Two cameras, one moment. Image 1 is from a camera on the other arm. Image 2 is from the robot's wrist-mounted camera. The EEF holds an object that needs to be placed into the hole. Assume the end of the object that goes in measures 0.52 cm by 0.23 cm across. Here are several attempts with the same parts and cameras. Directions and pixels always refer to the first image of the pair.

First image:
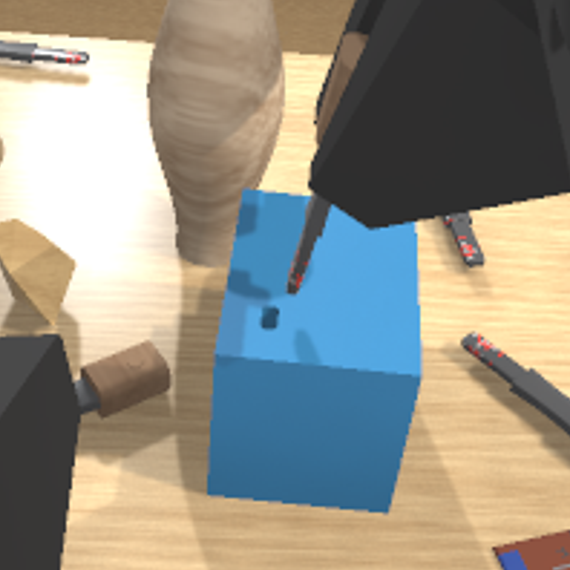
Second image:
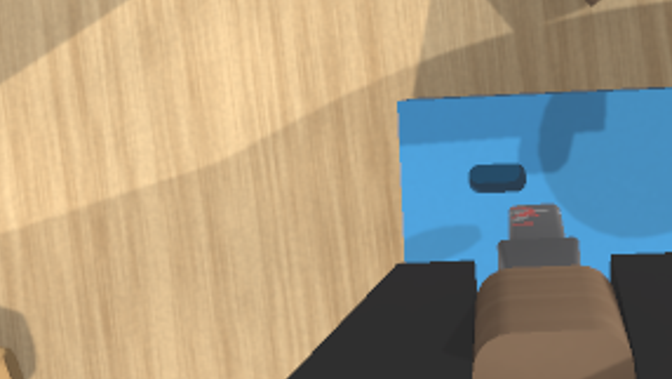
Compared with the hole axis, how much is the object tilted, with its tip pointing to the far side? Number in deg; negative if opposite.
+2
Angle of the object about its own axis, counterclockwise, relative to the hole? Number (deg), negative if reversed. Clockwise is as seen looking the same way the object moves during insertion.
0
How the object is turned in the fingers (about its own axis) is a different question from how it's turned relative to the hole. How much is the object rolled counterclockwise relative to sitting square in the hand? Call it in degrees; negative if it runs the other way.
0
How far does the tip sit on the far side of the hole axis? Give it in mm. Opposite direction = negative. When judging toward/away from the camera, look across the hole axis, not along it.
+3.4
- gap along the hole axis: 4.8 mm

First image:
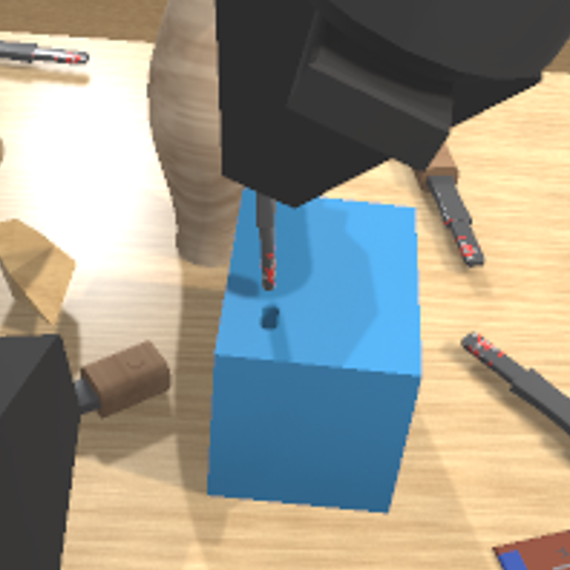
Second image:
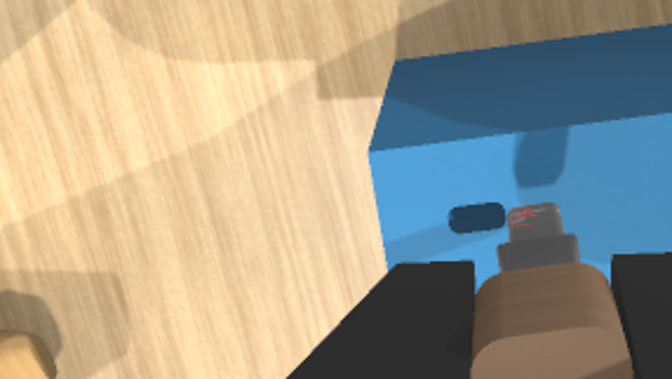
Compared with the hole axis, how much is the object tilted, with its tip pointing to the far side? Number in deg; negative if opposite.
-1
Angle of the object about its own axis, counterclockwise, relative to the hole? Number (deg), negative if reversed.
+1
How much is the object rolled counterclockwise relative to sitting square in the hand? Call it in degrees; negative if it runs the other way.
+6
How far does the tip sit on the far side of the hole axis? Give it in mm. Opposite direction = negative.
+5.9
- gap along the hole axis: 2.7 mm

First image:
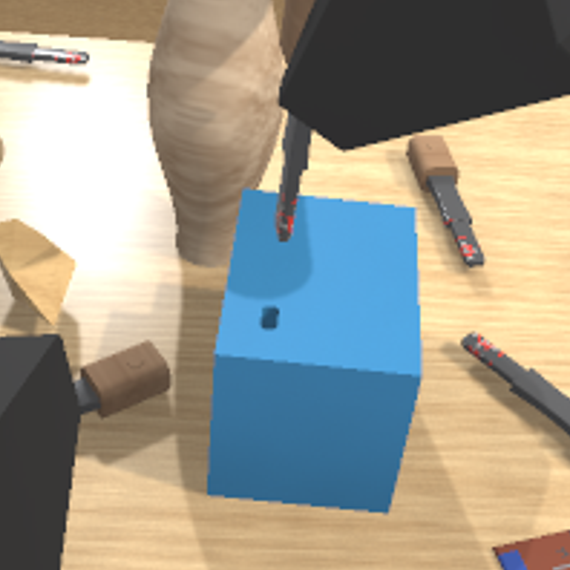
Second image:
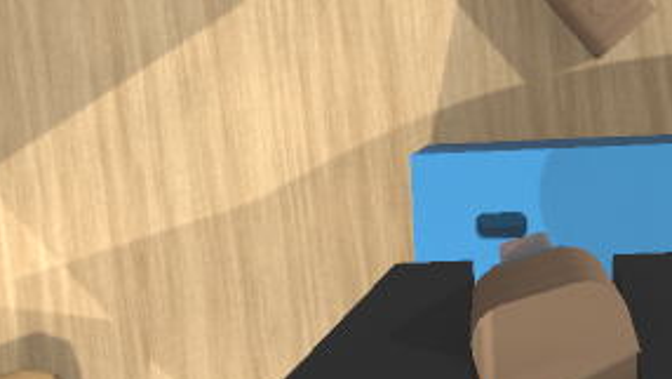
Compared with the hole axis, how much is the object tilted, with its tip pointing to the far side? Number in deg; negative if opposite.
-2
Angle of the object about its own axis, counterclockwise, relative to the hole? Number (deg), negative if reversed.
+14
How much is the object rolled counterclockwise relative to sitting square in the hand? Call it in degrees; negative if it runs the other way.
+14
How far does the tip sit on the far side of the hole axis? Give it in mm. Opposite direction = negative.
+2.4
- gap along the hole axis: 17.6 mm

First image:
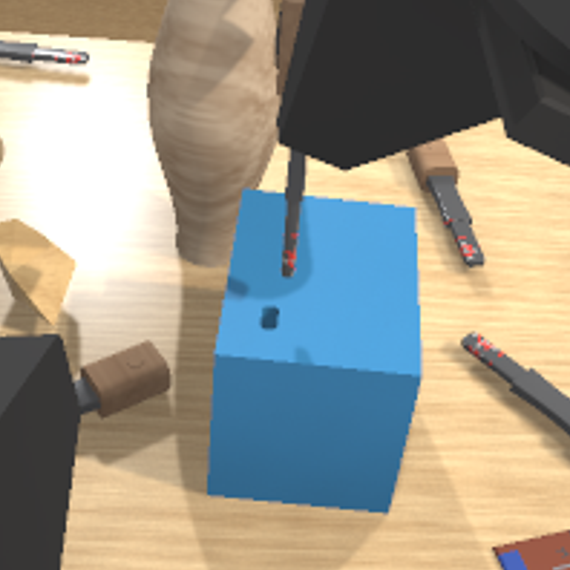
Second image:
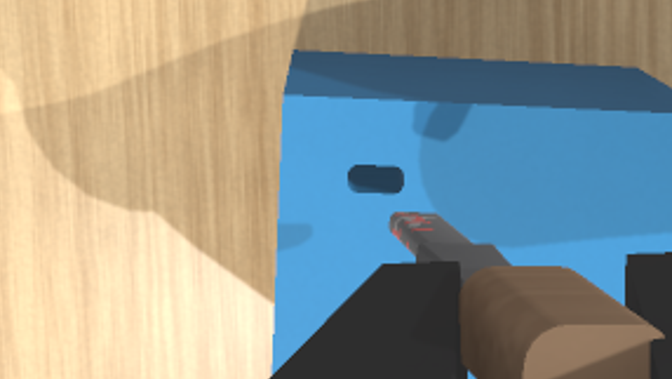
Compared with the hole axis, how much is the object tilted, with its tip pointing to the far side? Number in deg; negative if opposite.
-11
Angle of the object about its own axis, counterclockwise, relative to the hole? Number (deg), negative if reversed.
-1
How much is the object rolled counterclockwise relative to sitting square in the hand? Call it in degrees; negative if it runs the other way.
-8
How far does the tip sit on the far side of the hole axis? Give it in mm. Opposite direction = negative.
+3.4
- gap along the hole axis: 8.2 mm

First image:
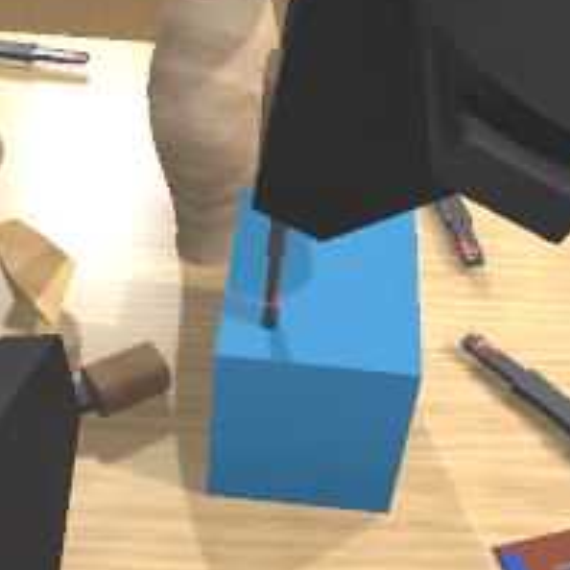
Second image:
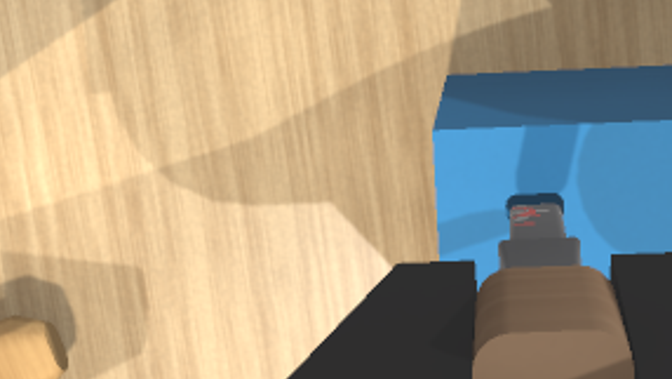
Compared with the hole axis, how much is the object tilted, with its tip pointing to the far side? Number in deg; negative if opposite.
0
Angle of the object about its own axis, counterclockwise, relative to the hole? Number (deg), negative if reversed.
0
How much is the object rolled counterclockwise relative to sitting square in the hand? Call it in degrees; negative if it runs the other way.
0
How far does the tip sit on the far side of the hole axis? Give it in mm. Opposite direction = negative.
0.0
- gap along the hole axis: 1.9 mm
